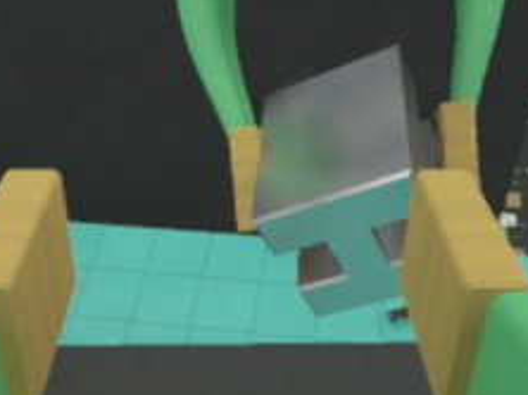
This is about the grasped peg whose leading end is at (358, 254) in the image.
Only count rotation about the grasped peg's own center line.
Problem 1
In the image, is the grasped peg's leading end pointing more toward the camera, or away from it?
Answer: toward
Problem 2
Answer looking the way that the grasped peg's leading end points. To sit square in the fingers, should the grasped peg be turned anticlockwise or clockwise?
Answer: anticlockwise
